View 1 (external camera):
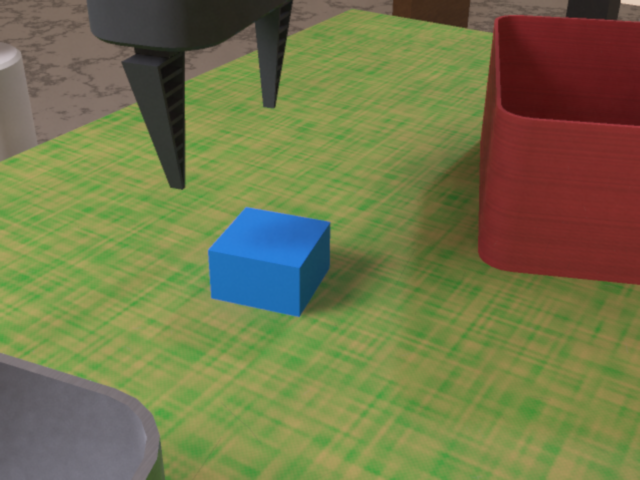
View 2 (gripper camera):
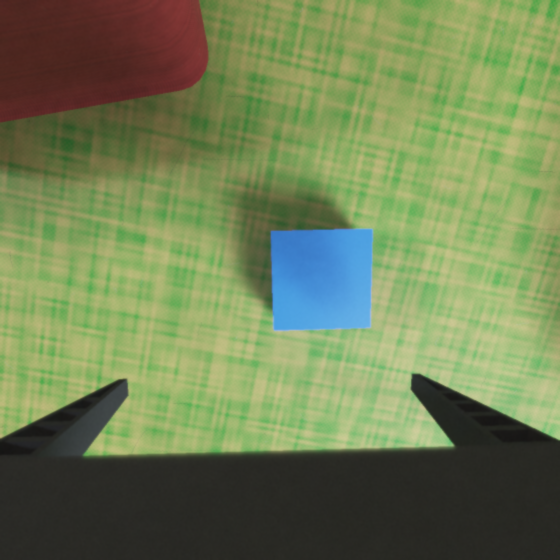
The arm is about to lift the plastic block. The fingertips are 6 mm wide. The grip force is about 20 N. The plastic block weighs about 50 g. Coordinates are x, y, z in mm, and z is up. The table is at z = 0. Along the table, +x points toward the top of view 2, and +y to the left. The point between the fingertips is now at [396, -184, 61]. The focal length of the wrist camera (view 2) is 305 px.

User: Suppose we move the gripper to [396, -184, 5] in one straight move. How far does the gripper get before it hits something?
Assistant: All the way

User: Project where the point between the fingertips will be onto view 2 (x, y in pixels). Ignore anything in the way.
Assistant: [271, 333]

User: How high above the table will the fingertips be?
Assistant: 5 mm

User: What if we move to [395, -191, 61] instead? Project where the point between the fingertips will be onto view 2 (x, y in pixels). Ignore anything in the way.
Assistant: [292, 388]

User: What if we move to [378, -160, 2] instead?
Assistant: [228, 363]

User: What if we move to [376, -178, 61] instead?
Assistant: [256, 434]

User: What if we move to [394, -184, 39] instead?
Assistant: [271, 364]

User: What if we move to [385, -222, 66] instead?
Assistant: [381, 419]

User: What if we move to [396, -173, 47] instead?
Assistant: [246, 367]
